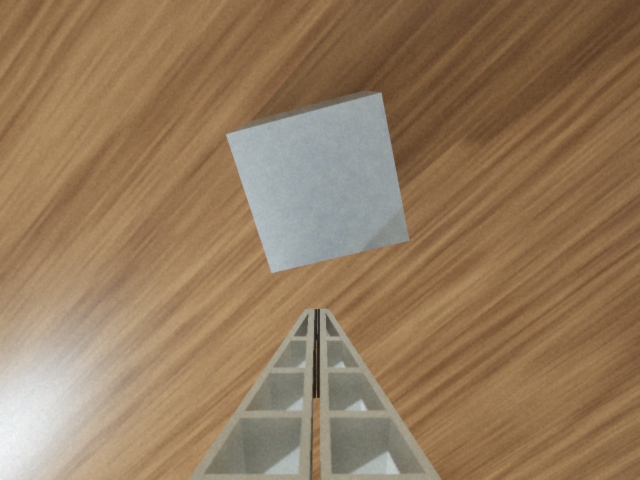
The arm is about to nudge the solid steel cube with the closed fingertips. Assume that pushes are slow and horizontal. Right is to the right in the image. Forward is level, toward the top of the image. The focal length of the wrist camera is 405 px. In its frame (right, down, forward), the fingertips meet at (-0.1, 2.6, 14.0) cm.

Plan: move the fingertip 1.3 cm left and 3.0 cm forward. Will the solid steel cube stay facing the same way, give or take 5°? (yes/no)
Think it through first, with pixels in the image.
The push goes from (317, 315) to (276, 233).
In the image, it goes mostly up.
The center of mass is at (321, 174). Projected to the push's height, it's at (321, 186).
The push's line passes left of the center of mass.
Pushing up, left of the center of mass, turns it clockwise.
Answer: no

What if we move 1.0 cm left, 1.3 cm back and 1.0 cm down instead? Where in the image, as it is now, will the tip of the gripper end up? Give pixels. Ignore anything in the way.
(291, 330)

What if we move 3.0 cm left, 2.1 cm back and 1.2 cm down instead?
(241, 344)

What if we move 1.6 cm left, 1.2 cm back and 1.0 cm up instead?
(269, 362)

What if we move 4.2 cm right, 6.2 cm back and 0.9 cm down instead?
(417, 431)

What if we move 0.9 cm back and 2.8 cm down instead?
(317, 298)

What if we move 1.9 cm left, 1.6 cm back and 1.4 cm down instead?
(267, 332)

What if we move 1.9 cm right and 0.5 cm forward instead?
(373, 301)

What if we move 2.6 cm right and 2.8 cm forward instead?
(397, 239)
